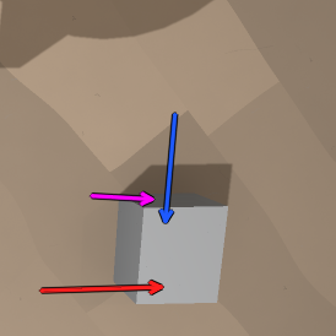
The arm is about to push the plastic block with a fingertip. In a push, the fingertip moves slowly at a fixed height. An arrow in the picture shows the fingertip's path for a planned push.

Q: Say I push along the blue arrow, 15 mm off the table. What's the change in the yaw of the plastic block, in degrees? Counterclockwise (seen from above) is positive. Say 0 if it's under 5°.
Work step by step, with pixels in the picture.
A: The push goes from [174, 114] to [165, 221].
In the picture, it goes mostly down.
The center of mass is at [166, 246].
The push's line passes through the center of mass.
Pushing down, through the center of mass, slides it with almost no turn.
Answer: 0
